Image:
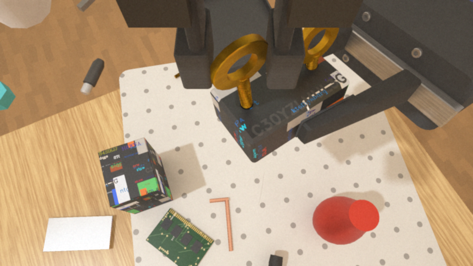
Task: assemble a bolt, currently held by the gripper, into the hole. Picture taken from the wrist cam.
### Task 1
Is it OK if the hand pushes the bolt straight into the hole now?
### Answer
No. Tilt the bolt's tail end 13° to the far side, pivoting on its tip. Then guide it straight in.
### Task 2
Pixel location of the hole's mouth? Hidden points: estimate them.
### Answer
(246, 104)
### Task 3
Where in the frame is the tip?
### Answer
(246, 103)
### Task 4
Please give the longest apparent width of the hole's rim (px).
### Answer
12
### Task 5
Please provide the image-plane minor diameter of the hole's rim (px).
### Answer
10
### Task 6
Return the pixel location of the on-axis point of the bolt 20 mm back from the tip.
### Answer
(242, 82)
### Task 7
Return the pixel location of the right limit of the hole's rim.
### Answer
(252, 103)
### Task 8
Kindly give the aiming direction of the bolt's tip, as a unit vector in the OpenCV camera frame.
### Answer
[0.09, 0.26, 0.96]
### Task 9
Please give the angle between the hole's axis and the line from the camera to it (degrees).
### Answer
35
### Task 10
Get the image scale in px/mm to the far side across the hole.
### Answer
2.0
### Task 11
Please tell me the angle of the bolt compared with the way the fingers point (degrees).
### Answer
10
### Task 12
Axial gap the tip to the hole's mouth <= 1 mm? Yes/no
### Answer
yes
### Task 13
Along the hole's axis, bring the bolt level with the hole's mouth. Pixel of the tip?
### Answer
(246, 103)
